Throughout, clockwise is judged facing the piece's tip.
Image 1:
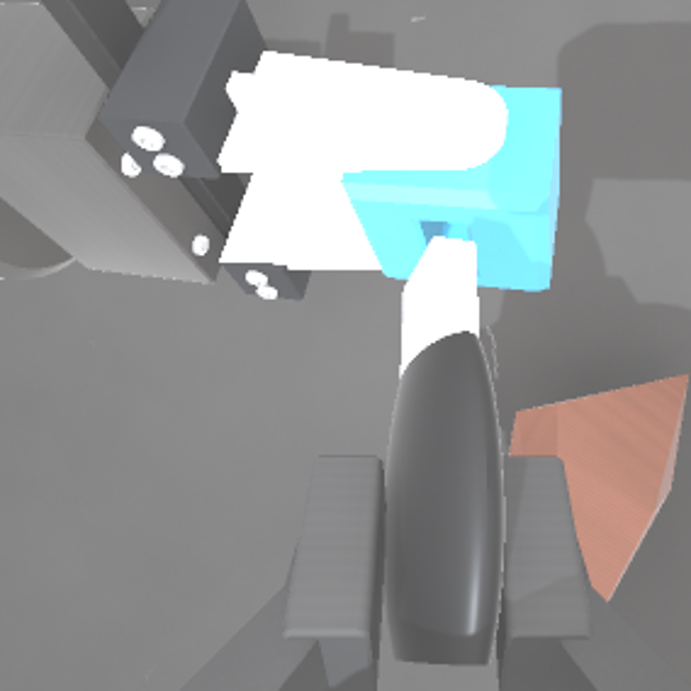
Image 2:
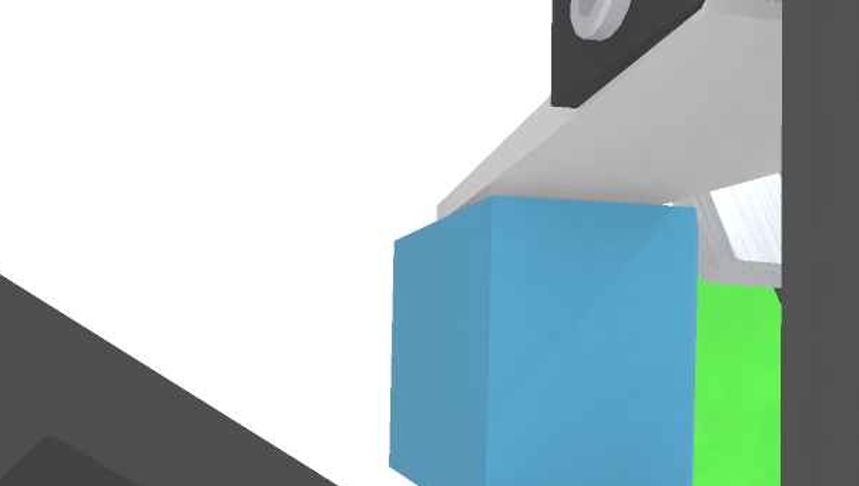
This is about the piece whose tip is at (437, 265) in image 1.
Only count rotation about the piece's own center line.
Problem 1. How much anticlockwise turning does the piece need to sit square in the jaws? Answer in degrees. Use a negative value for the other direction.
-17
